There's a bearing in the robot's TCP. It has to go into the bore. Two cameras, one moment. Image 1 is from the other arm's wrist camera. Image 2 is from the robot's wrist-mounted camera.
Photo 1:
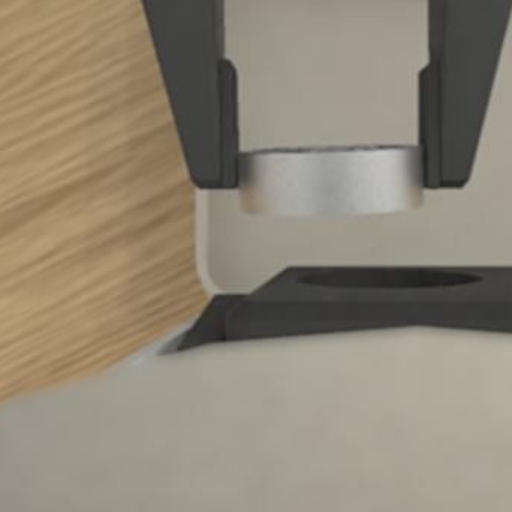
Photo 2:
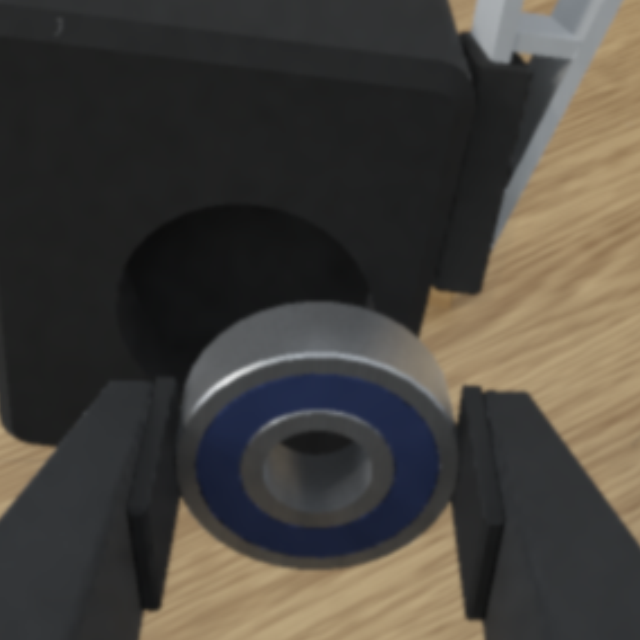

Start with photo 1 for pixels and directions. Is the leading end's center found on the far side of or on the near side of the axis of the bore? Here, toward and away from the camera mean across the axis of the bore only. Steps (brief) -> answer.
Photo 1: leading end at (332, 207), bore at (388, 278)
Photo 2: leading end at (316, 416), bore at (244, 318)
Let g be the gap along the axis, d the offset away from photo 1's camera, and s the offset to the right in photo 1
s ≈ -9.2 mm
In photo 1 it looks 11.9 mm out along the axis: 1.0 g + 0.1 d = 11.9
In photo 2 it looks 9.9 mm out along the axis: 0.58 g + 0.81 d + 0.07 s = 9.9
Solving: g = 11.4 mm, d = 4.8 mm
Answer: far side

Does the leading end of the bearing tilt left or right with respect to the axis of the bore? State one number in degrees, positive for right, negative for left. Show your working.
Leading end at (332, 207)
10 mm back along its center line: (329, 146)
If it were straight, that would be at (331, 146)
The difference has a component of 1.9 px left
At about 6.06 px/mm, that's 1.9 / 6.06 = 0.3 mm
Its back end leans asin(0.3 / 10) = 2° that way, so its leading end points right
Answer: 2

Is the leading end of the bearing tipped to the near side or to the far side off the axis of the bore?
far side

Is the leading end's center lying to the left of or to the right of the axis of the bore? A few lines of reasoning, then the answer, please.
Leading end at (332, 207), bore at (388, 278)
Gap along the axis ≈ 11.5 mm
Pushed straight in, it lands at (333, 276)
Its miss has a component of 55.1 px left
Scale that way ≈ 6.0 px/mm
Offset = 55.1 / 6.0 = 9.2 mm
Answer: left

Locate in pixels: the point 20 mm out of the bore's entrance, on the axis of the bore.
(387, 155)

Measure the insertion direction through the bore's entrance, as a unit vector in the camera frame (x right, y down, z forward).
[0.00, 0.99, 0.17]

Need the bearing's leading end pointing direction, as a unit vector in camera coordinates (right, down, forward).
[0.03, 0.98, 0.21]

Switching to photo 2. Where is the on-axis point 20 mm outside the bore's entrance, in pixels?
(230, 429)

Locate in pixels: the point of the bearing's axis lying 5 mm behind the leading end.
(316, 444)

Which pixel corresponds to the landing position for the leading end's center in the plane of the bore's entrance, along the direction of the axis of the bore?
(317, 355)
